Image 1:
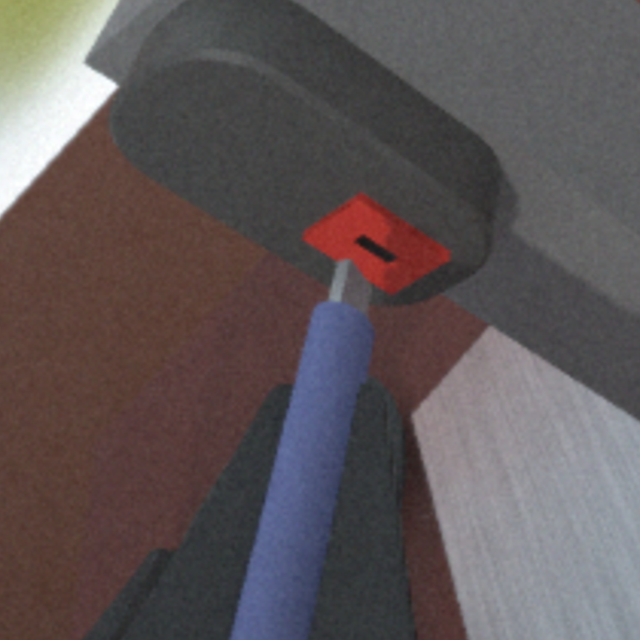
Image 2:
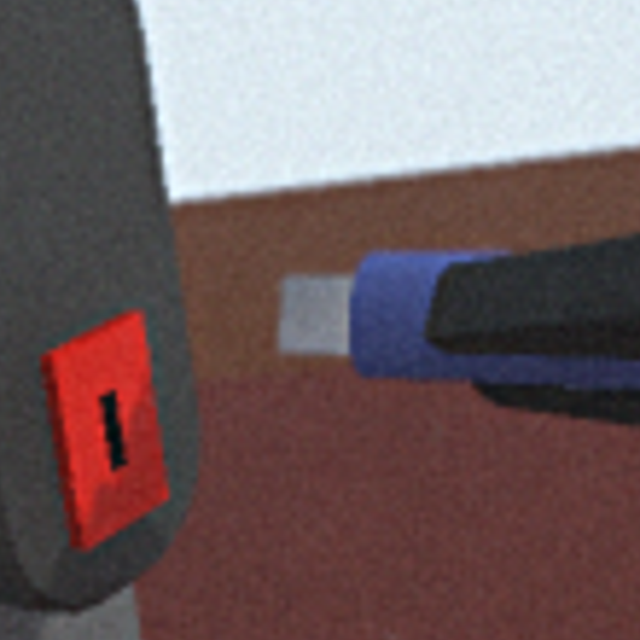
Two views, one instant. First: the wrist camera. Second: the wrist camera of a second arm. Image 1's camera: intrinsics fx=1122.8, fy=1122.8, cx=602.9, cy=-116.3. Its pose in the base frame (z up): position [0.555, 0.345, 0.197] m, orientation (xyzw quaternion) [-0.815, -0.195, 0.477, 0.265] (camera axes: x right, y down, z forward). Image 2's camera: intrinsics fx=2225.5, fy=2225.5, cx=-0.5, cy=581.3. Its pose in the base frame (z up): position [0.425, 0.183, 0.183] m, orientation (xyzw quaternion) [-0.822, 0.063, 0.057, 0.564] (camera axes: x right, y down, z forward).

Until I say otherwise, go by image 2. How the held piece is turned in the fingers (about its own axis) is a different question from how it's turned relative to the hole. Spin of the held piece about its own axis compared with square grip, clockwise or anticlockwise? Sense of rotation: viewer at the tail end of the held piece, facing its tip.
anticlockwise
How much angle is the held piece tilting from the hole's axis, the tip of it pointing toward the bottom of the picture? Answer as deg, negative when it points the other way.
1.0
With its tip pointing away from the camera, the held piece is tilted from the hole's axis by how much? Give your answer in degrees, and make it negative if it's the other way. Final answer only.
-1.8
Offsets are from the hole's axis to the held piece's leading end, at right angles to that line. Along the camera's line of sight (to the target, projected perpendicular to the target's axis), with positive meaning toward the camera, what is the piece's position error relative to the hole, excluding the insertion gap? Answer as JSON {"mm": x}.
{"mm": -4}
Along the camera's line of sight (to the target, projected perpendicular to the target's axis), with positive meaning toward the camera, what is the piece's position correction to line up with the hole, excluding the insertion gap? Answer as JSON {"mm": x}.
{"mm": 4}
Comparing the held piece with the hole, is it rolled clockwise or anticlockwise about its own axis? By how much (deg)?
21.8 degrees clockwise
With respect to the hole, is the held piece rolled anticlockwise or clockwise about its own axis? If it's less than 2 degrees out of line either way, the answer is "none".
clockwise
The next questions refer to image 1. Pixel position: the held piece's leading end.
(355,273)
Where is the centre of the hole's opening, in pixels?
(376,249)
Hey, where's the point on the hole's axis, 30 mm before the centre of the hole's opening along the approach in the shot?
(315,515)
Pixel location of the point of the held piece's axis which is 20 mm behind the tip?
(313,461)
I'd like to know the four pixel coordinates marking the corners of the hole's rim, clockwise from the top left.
(352,241), (363,234), (399,257), (388,264)
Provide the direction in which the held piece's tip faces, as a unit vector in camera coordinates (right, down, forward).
[0.00, -0.54, 0.84]
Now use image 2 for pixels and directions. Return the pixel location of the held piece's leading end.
(286,314)
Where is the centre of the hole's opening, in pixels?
(113,430)
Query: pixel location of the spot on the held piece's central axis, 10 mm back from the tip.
(422,317)
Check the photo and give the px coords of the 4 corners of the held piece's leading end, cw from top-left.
(283,275), (294,277), (289,353), (278,351)
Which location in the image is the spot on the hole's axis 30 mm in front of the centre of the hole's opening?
(515,463)
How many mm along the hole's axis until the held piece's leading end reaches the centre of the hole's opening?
10 mm
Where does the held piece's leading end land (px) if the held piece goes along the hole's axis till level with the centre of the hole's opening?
(159,310)
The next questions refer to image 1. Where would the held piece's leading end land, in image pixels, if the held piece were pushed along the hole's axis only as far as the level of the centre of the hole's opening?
(374,194)
